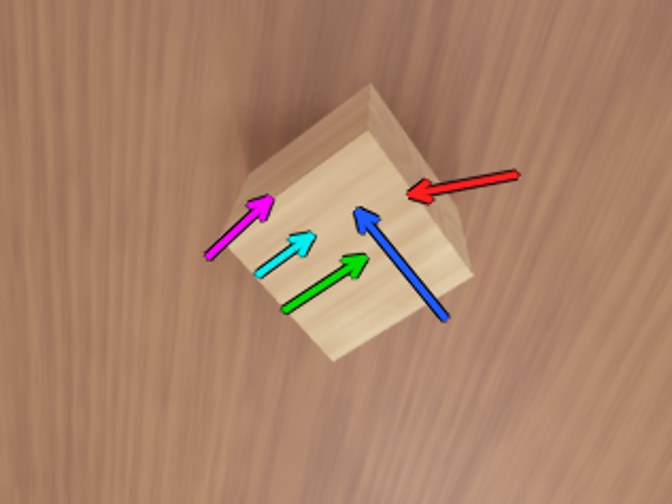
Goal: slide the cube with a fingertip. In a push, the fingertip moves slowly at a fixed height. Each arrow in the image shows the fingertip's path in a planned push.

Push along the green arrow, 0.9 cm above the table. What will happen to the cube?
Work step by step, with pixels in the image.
The push goes from (285, 309) to (363, 258).
In the image, it goes mostly right.
The center of mass is at (351, 221). Projected to the push's height, it's at (353, 200).
The push's line passes below the center of mass.
Pushing right, below the center of mass, turns it counterclockwise.
Answer: It slides, and turns counterclockwise by about 30° (seen from above).
